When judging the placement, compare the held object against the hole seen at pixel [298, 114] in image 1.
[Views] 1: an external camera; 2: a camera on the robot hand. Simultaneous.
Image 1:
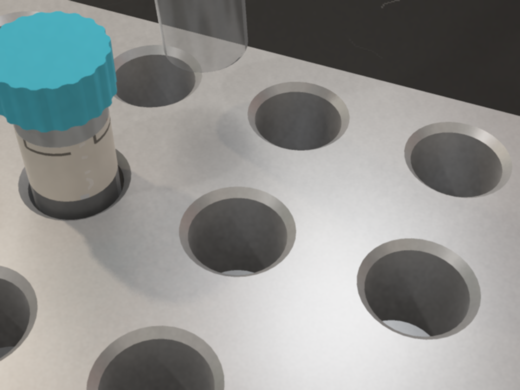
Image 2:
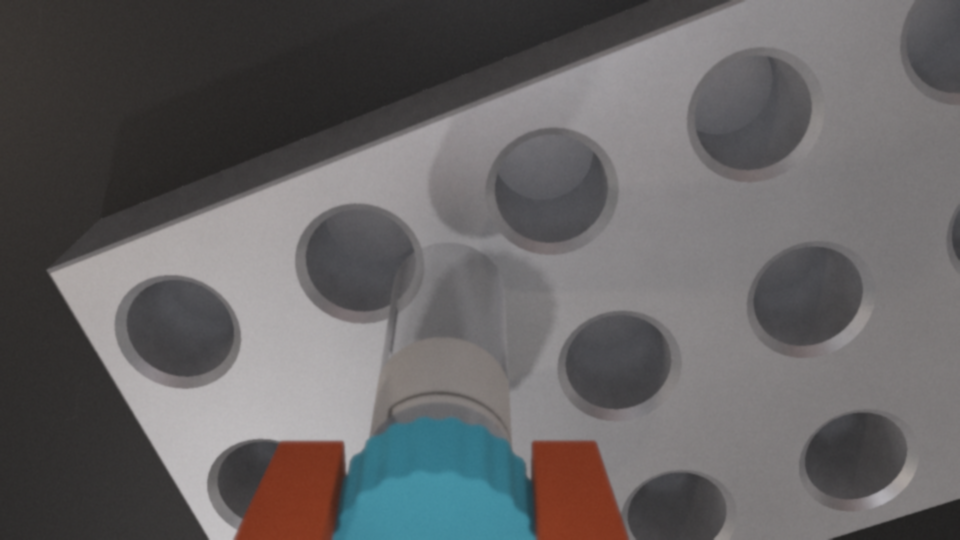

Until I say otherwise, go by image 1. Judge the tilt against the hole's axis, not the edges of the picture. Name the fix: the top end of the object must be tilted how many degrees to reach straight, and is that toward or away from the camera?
4 degrees away from the camera
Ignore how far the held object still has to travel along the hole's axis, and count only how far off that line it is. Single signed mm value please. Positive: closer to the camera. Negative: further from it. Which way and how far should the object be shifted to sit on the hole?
4
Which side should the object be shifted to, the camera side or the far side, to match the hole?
The camera side, 4 mm.
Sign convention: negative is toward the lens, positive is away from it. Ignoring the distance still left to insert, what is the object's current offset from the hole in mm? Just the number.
4
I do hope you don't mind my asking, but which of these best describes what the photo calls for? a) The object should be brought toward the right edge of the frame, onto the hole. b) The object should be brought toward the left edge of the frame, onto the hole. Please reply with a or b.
a
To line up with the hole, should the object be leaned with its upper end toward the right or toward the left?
Its upper end should be leaned toward the right.
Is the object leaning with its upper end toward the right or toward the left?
Its upper end is leaning toward the left.
